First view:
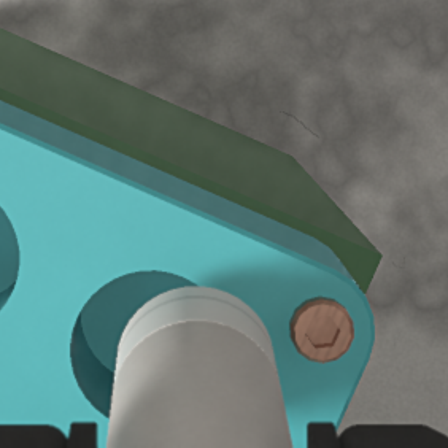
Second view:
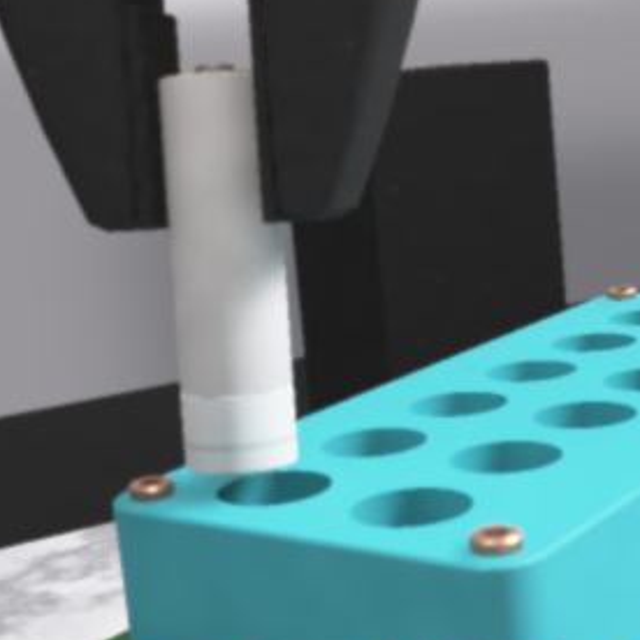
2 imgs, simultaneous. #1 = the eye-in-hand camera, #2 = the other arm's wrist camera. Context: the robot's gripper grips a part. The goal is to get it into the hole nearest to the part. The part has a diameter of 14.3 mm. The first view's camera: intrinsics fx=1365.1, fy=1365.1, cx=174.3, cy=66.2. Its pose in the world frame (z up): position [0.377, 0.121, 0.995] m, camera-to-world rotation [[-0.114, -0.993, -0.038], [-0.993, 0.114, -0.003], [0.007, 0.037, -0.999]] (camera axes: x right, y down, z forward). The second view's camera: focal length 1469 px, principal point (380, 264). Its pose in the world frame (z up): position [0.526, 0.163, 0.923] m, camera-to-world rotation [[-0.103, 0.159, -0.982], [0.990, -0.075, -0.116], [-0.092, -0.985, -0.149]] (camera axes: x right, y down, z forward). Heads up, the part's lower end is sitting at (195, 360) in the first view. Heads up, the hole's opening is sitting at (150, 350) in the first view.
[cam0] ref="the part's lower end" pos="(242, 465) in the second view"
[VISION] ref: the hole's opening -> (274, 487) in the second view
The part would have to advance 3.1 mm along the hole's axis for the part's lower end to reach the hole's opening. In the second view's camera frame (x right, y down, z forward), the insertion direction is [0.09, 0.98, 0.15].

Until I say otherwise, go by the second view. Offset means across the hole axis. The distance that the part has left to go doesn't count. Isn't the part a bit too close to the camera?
No

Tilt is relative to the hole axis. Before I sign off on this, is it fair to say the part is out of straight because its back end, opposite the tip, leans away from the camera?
Yes
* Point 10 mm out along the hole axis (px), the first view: (149, 378)
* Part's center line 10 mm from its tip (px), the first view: (197, 402)
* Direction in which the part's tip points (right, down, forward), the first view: [0.00, -0.14, 0.99]
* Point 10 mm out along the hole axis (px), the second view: (266, 412)
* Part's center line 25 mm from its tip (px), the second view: (228, 271)
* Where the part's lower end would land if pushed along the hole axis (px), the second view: (244, 487)
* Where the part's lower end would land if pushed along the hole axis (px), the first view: (194, 352)

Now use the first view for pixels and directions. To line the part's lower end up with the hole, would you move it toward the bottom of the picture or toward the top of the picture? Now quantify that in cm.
0.02 cm up

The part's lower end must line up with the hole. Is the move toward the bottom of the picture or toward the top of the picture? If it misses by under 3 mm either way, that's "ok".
ok

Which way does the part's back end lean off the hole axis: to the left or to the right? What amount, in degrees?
0°

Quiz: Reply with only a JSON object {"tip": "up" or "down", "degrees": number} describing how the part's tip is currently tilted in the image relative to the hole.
{"tip": "up", "degrees": 6}

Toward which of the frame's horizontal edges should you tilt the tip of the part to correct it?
Toward the bottom edge
